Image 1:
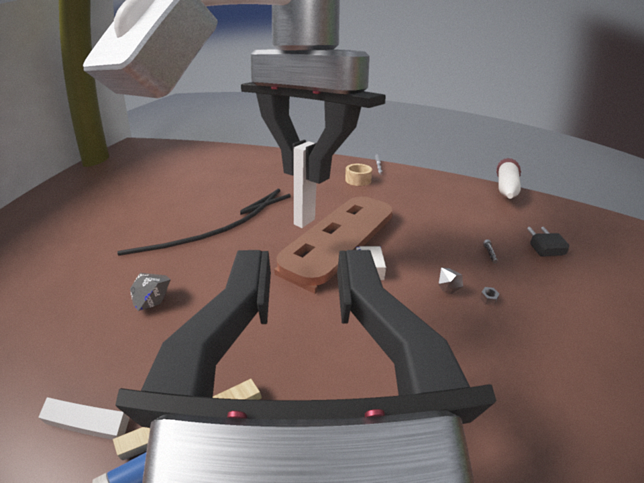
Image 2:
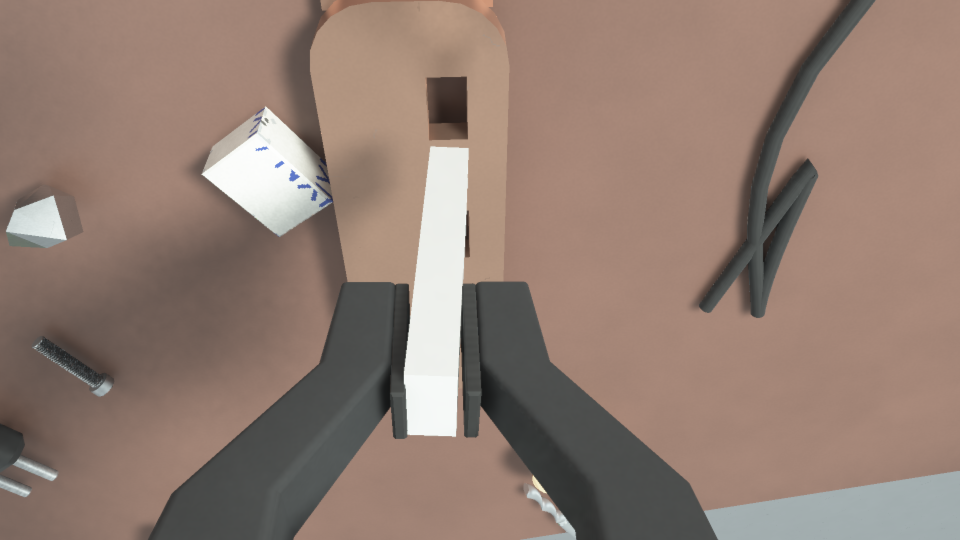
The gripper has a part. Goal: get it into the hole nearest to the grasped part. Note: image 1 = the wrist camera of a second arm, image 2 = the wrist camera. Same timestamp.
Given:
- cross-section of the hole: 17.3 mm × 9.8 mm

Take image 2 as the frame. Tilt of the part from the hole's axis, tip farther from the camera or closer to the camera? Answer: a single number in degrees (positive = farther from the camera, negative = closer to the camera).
0.3
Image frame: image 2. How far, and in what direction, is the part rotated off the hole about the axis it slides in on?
2.4 degrees clockwise
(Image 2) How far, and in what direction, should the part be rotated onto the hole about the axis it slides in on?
2.4 degrees counterclockwise
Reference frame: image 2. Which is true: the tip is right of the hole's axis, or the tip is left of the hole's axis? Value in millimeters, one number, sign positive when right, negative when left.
0.0
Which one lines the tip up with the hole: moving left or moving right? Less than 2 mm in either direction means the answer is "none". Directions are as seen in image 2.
none
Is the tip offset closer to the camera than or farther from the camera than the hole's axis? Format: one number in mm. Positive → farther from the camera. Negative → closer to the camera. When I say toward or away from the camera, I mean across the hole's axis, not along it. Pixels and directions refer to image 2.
1.6
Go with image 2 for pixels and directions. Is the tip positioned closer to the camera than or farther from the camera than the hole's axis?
Farther
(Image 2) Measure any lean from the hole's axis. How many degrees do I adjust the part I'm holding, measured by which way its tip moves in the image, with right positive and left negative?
-3.5°
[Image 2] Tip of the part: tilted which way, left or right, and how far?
3.5° to the right
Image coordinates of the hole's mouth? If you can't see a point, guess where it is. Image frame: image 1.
(304, 250)
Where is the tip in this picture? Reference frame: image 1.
(304, 221)
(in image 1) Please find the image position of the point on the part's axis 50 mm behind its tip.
(305, 160)
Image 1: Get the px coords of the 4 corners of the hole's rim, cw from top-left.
(292, 253), (305, 243), (315, 247), (302, 257)
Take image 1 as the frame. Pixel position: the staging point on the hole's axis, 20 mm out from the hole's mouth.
(303, 228)
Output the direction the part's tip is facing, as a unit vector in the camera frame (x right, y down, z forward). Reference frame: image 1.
[-0.05, 0.80, 0.60]
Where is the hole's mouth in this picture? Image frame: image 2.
(447, 109)
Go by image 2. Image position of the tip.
(449, 177)
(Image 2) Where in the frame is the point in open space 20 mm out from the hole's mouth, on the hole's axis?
(448, 156)
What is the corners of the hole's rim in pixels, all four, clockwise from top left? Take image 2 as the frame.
(425, 77), (467, 76), (468, 139), (428, 140)
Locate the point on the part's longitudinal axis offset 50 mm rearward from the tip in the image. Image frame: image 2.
(435, 352)
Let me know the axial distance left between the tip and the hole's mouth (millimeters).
25.6 mm
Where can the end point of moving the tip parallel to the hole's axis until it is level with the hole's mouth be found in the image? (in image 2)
(447, 115)
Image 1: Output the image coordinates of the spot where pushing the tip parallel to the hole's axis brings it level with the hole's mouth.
(305, 249)
